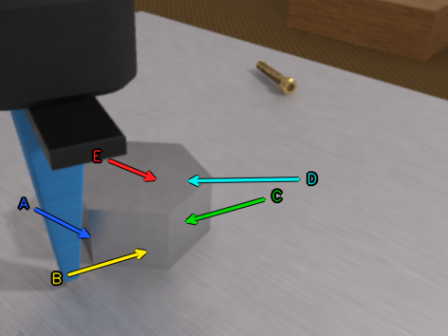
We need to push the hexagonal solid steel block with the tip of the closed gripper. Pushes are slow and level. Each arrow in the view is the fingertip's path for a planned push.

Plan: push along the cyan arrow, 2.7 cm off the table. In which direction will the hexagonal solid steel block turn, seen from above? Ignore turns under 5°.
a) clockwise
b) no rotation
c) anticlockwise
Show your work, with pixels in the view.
The push goes from (298, 179) to (190, 180).
In the view, it goes mostly left.
The center of mass is at (140, 200). Projected to the push's height, it's at (139, 181).
The push's line passes through the center of mass.
Pushing left, through the center of mass, slides it with almost no turn.
Answer: b
